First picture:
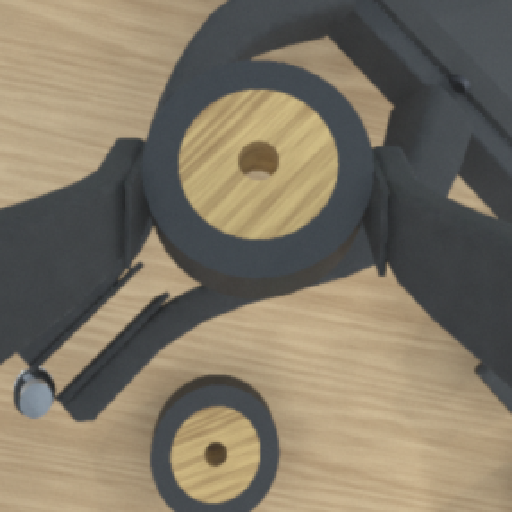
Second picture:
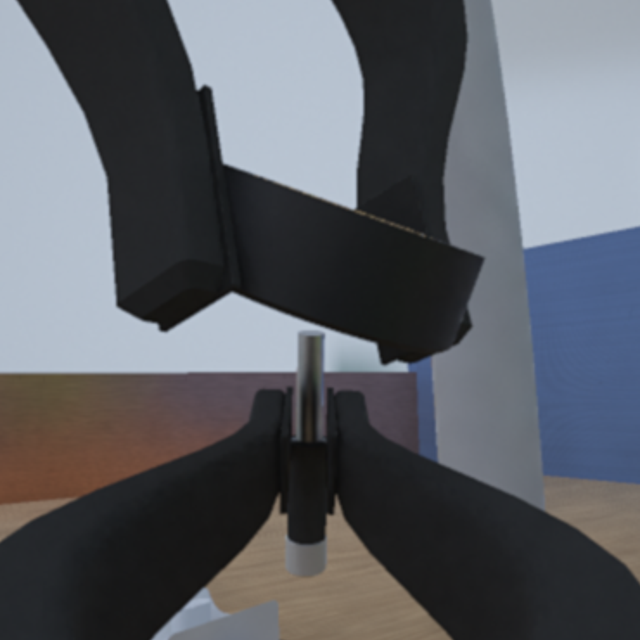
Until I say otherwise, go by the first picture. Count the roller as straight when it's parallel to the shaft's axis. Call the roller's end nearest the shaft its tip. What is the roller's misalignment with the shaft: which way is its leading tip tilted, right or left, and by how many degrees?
Right, 14 degrees
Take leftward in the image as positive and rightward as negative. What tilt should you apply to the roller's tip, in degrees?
14°
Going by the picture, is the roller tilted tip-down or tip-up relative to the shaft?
tip-down
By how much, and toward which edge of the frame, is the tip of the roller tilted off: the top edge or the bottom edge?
12° toward the bottom edge
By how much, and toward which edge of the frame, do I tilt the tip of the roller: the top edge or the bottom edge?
12° toward the top edge
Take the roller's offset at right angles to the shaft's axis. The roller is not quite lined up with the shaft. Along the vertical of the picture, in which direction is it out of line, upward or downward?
Upward
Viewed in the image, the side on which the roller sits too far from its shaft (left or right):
Right
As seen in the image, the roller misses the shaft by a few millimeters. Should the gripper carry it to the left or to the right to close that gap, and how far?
To the left, 33.0 mm
